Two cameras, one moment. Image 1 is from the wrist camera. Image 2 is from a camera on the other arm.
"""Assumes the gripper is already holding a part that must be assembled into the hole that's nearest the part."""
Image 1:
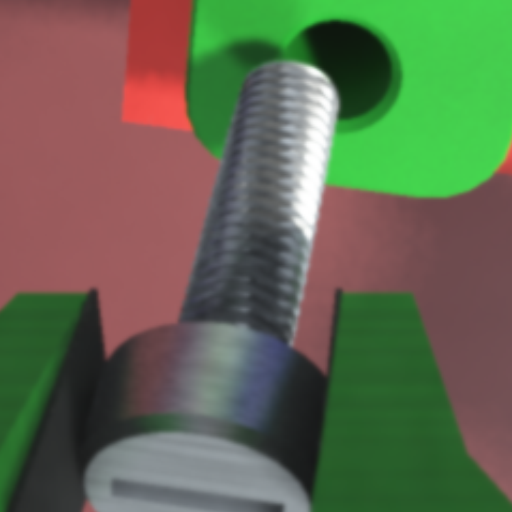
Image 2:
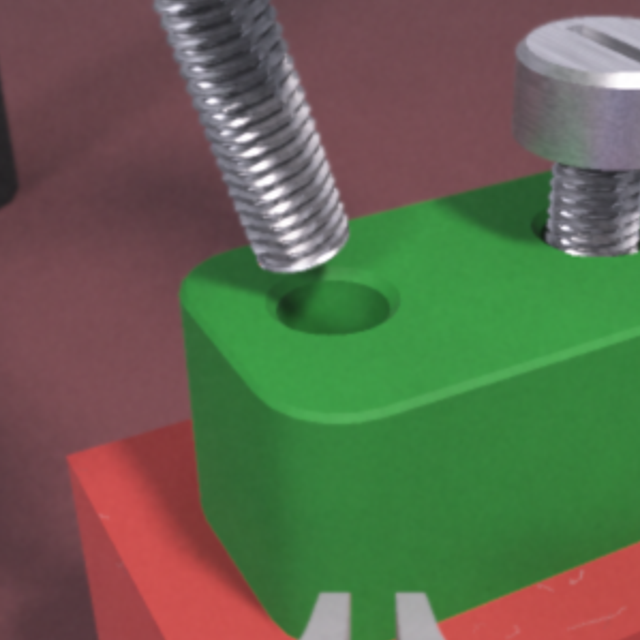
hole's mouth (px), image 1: (336, 75)
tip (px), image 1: (290, 95)
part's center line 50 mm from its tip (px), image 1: (208, 451)
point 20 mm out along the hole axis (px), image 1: (326, 152)
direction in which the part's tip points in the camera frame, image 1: [0.08, -0.67, 0.73]
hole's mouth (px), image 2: (332, 299)
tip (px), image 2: (304, 245)
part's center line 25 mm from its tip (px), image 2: (233, 57)
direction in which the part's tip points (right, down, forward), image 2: [0.28, 0.75, 0.60]
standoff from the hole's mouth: 5.1 mm
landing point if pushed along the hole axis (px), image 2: (305, 283)
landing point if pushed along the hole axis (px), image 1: (293, 77)
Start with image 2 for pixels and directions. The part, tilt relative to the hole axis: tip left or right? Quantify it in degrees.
right, 16°
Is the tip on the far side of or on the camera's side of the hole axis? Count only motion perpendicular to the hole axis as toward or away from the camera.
far side
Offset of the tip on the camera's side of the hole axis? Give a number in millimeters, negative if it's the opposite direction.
-4.1
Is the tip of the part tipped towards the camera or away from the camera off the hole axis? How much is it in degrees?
away, 5°
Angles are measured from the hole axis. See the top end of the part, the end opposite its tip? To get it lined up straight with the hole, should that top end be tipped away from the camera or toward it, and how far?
Away from the camera, 5 degrees.
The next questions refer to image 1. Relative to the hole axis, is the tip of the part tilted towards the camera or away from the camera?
towards
